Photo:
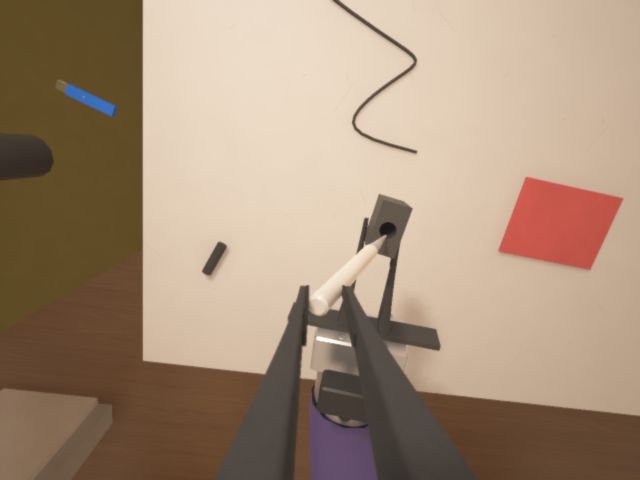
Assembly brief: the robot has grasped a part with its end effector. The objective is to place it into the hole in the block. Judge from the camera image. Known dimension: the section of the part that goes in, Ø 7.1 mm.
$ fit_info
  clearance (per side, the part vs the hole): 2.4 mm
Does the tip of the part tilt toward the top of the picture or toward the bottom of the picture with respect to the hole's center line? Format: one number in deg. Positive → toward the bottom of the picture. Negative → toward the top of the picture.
-1
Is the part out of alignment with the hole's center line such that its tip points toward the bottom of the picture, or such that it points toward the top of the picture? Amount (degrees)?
up, 1°
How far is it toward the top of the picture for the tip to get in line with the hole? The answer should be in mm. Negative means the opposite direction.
3.4
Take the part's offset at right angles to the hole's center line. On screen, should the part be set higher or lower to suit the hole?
higher
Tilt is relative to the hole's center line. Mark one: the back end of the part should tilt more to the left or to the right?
right
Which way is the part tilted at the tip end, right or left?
Right
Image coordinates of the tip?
(385, 236)
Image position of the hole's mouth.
(387, 230)
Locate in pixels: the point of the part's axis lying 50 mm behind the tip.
(365, 256)
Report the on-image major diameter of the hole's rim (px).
18 px
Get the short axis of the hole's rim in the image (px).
17 px
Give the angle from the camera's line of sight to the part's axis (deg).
18°
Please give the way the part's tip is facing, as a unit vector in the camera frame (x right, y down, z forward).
[0.40, -0.23, 0.89]
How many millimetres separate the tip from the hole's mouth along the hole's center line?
Can't tell exactly from nearly end-on: about 0 to 8 mm. A look from the side would help.
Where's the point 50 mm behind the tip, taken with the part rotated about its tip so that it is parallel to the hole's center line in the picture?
(393, 256)
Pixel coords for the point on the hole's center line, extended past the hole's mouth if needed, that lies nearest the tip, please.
(388, 231)
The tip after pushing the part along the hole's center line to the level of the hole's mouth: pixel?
(385, 235)
